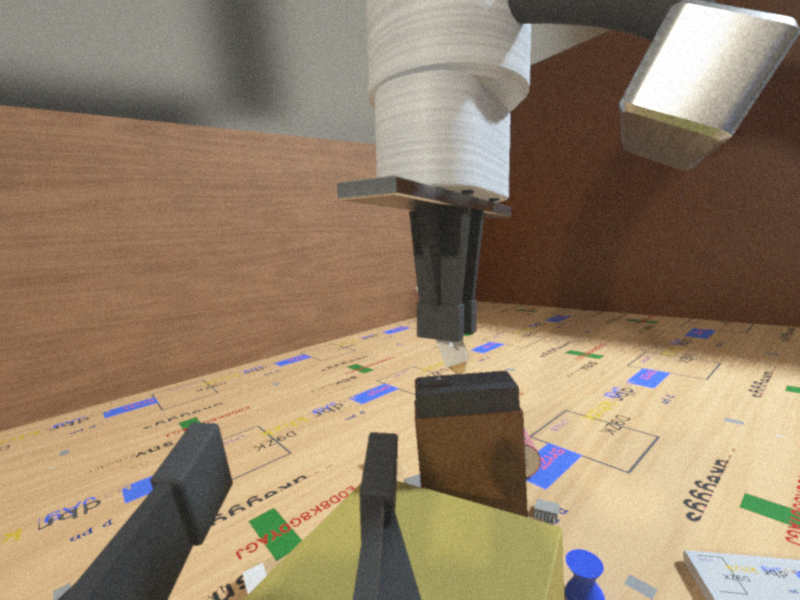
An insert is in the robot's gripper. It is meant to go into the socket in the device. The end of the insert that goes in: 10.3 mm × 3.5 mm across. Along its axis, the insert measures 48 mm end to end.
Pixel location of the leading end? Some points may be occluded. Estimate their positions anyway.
[461, 372]

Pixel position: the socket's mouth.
[439, 382]

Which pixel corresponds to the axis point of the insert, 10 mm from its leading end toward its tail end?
[454, 354]

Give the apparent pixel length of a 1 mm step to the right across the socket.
2.0

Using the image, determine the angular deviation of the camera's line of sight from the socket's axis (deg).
68

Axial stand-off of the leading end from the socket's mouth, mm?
5.1 mm

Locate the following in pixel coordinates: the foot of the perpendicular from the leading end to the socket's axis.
[439, 372]

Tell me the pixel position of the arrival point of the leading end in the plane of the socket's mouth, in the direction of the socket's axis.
[461, 382]

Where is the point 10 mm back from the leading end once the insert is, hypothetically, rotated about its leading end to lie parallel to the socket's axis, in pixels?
[459, 353]

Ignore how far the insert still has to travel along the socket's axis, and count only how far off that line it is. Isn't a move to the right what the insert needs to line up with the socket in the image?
No

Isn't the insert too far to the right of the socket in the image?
Yes

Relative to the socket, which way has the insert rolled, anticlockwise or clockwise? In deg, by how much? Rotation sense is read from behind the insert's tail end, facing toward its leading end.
0 degrees

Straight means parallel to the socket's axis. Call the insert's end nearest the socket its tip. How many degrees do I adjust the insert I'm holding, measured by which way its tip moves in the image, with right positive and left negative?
-15°

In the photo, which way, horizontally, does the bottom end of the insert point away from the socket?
Right
